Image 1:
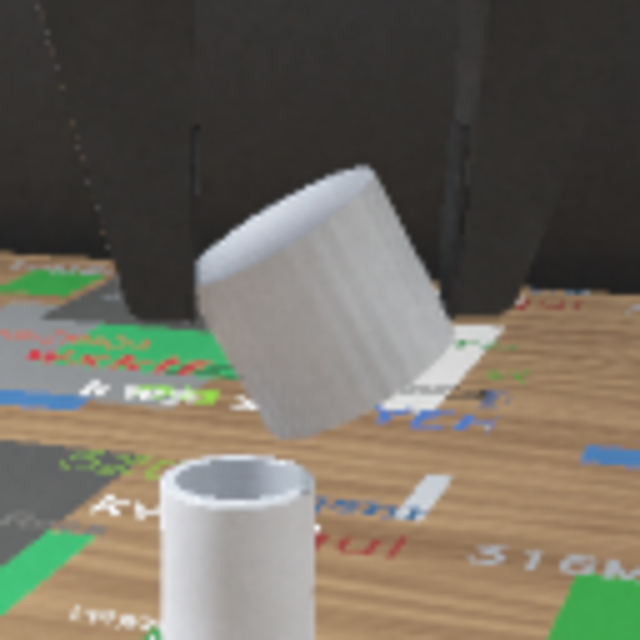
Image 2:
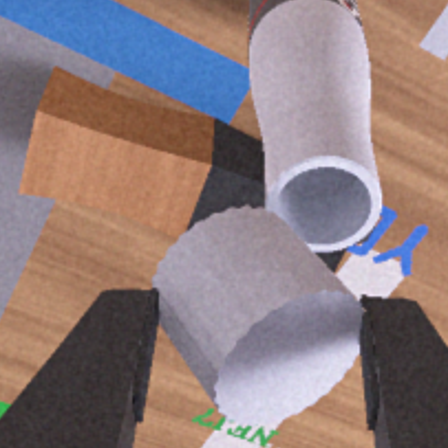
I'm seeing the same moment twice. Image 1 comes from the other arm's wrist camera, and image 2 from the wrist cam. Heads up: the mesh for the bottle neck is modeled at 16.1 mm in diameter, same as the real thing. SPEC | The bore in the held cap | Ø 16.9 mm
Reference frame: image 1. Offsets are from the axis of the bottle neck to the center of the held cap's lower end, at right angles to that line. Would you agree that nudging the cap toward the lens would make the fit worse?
No

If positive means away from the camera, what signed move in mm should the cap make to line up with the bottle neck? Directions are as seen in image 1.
-8 mm

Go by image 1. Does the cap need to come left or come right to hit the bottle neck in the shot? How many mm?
Left, 13 mm

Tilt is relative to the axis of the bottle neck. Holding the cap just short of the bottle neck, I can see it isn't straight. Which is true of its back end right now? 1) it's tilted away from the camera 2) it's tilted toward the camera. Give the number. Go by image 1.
2

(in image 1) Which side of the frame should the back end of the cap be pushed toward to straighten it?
Right

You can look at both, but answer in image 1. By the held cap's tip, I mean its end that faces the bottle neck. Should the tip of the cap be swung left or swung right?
It should be swung left.
